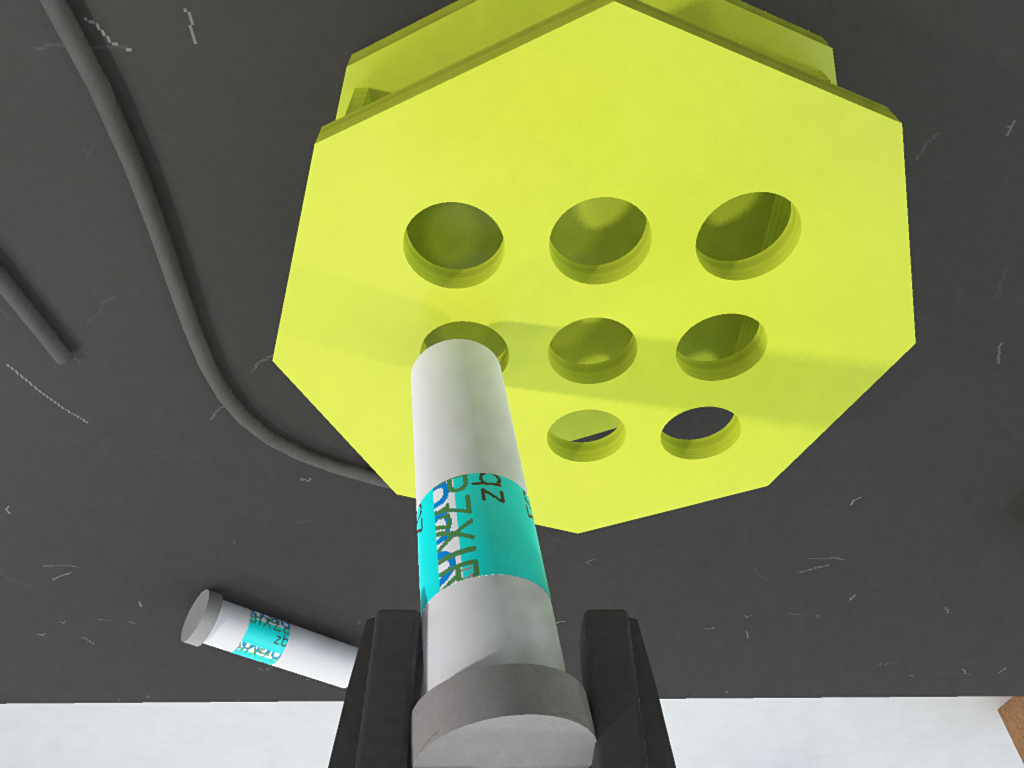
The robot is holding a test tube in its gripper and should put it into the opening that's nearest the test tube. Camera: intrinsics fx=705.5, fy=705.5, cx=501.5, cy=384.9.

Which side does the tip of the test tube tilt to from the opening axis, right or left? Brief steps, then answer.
Tip at (456, 373)
50 mm back along its center line: (479, 558)
If it were straight, that would be at (442, 582)
The difference has a component of 35.8 px right
At about 6.16 px/mm, that's 35.8 / 6.16 = 5.8 mm
Its tail end leans asin(5.8 / 50) = 7° that way, so its tip points left
Final answer: left
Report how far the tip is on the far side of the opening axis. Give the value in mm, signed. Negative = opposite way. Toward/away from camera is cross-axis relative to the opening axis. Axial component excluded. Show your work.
Tip at (456, 373), opening at (464, 355)
Gap along the axis ≈ 9.7 mm
Pushed straight in, it lands at (458, 344)
Its miss has a component of 10.8 px to the near side
Scale that way ≈ 3.29 px/mm
Offset = 10.8 / 3.29 = 3.3 mm
Final answer: -3.3
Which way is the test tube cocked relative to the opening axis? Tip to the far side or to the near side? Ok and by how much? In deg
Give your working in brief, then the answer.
Tip at (456, 373)
50 mm back along its center line: (479, 558)
If it were straight, that would be at (442, 582)
The difference has a component of 21.3 px to the near side
At about 3.25 px/mm, that's 21.3 / 3.25 = 6.6 mm
Its tail end leans asin(6.6 / 50) = 8° that way, so its tip points to the far side
Final answer: 8° to the far side
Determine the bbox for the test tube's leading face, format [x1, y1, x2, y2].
[415, 340, 496, 405]
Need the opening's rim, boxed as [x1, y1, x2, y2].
[420, 321, 508, 387]
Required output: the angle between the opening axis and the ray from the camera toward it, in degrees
42
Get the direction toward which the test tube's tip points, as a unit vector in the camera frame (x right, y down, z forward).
[-0.13, -0.60, 0.79]
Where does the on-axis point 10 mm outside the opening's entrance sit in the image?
(463, 386)
